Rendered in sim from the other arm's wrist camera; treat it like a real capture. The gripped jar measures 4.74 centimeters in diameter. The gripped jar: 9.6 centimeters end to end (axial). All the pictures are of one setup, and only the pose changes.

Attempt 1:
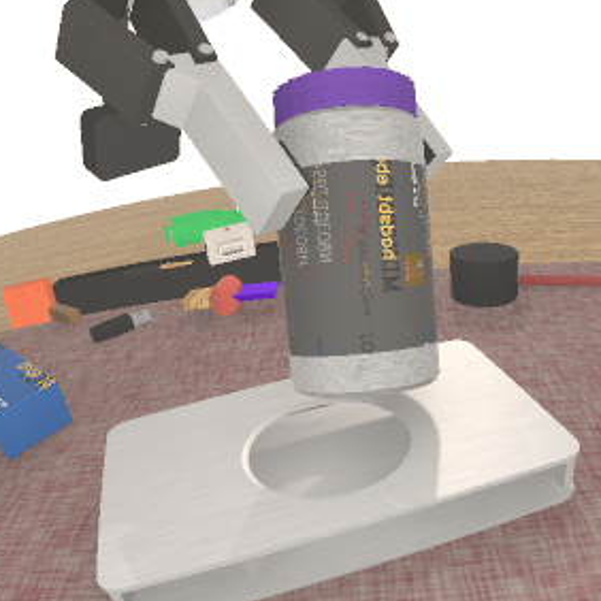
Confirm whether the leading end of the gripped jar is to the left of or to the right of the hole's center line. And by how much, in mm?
right, 14.6 mm

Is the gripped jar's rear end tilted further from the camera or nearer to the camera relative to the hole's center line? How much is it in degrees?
further, 20 degrees

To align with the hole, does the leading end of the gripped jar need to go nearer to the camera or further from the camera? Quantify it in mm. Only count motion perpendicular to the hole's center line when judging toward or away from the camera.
nearer, 13.6 mm

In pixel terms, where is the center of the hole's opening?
(328, 442)

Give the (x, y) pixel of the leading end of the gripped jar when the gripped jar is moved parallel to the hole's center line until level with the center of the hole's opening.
(369, 412)

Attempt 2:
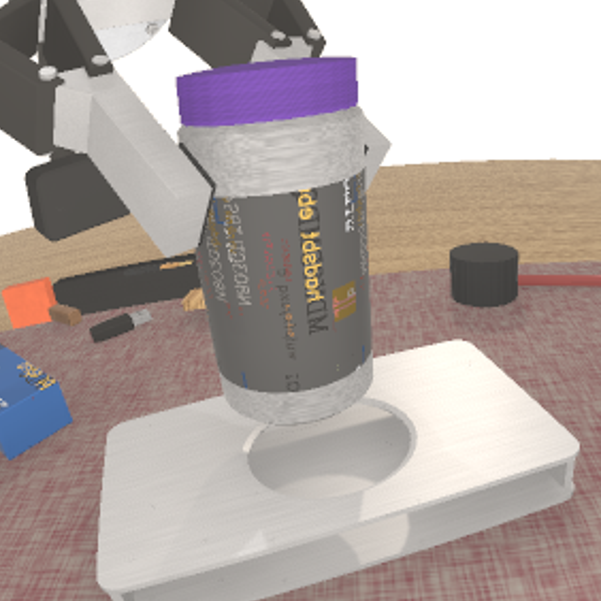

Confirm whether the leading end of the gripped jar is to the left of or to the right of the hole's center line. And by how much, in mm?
left, 6.0 mm

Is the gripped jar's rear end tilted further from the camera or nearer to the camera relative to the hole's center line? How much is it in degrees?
nearer, 5 degrees

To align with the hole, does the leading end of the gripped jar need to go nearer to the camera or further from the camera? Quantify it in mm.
nearer, 12.0 mm

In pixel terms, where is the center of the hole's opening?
(328, 442)

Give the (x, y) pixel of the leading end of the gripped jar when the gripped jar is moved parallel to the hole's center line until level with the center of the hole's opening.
(306, 424)

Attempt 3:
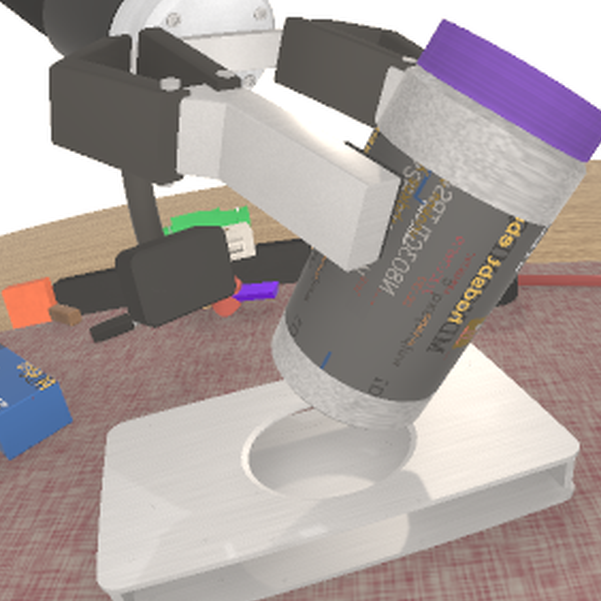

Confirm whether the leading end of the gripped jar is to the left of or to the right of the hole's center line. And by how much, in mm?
right, 8.6 mm

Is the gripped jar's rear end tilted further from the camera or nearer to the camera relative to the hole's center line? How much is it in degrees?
nearer, 12 degrees

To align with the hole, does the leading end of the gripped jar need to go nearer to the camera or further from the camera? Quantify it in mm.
further, 3.8 mm

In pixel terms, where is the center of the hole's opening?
(328, 442)

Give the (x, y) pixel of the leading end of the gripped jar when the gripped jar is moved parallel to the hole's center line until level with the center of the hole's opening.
(356, 444)

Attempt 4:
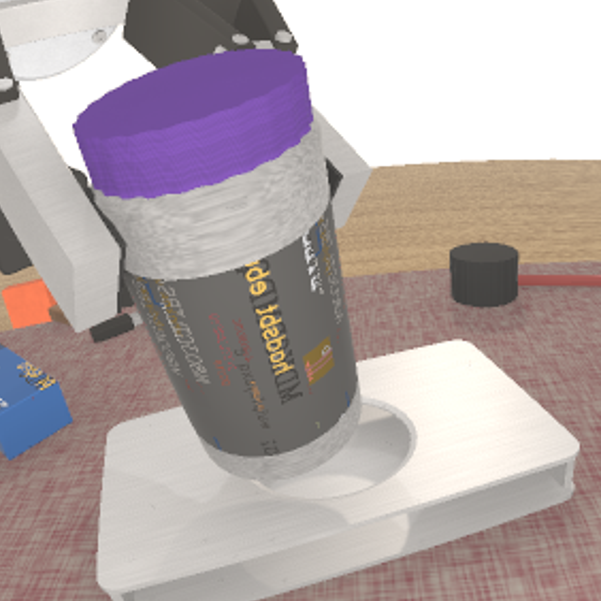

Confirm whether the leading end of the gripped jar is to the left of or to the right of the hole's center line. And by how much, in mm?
left, 12.6 mm

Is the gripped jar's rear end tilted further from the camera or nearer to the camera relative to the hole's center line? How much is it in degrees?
nearer, 17 degrees

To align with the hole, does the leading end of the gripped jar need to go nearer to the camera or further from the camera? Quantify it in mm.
further, 7.1 mm

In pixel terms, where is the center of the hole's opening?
(328, 442)

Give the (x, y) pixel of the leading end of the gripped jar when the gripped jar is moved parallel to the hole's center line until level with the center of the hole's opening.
(290, 463)

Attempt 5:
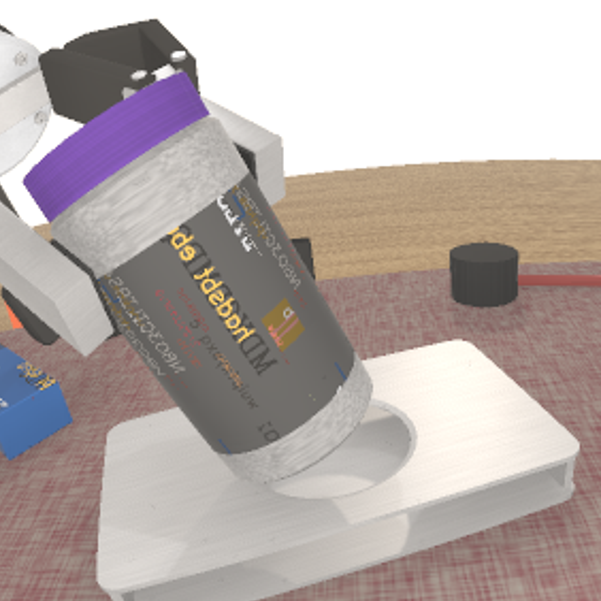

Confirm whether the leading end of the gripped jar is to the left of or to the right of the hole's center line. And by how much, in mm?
left, 7.0 mm

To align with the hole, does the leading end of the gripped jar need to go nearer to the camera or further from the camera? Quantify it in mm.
further, 11.0 mm

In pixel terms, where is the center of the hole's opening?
(328, 442)

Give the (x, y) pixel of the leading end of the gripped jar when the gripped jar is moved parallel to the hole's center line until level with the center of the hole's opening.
(309, 466)

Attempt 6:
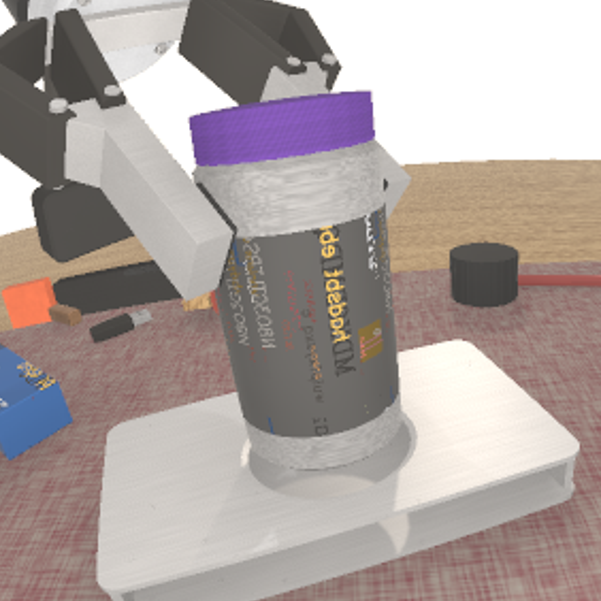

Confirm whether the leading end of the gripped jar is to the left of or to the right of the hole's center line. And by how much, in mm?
0.0 mm

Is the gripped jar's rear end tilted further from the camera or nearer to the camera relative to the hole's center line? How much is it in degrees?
0 degrees

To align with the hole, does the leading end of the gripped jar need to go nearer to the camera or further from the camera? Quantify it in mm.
nearer, 0.2 mm

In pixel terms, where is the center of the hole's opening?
(328, 442)

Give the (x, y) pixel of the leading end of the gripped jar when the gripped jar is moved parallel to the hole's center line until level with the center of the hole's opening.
(328, 441)

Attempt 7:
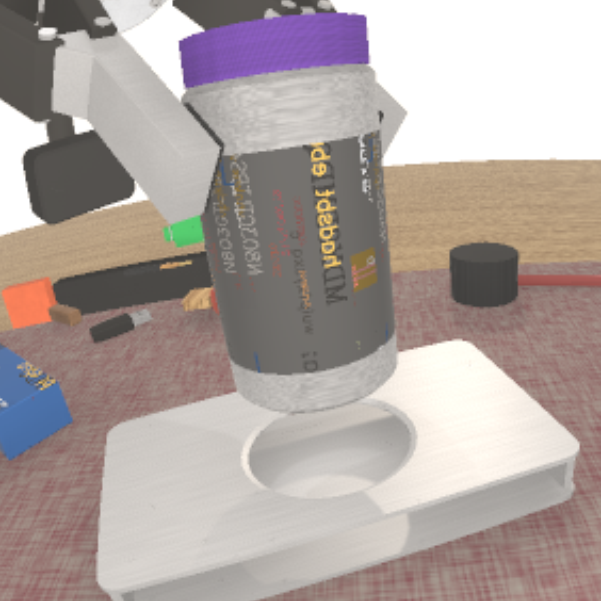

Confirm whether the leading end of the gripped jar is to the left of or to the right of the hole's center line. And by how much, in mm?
0.0 mm

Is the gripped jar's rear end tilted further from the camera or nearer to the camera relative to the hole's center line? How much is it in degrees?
0 degrees

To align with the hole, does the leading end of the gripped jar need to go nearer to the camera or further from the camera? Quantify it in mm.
0.0 mm

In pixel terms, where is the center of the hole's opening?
(328, 442)

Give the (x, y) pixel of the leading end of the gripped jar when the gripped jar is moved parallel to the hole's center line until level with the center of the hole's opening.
(328, 442)

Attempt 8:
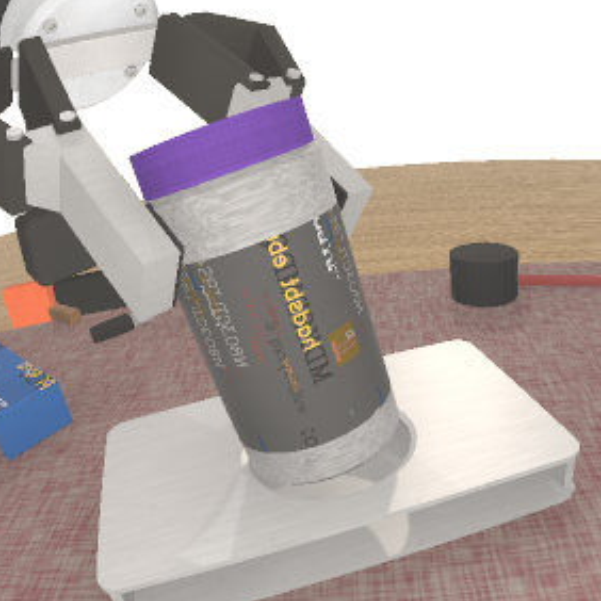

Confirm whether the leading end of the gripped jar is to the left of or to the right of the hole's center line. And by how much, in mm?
left, 0.7 mm

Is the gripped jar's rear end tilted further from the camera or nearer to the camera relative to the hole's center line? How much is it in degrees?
further, 3 degrees

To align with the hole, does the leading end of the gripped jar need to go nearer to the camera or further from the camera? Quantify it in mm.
further, 3.4 mm

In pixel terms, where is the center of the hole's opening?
(328, 442)

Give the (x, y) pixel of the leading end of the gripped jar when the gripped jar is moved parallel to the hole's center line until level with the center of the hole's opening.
(327, 448)
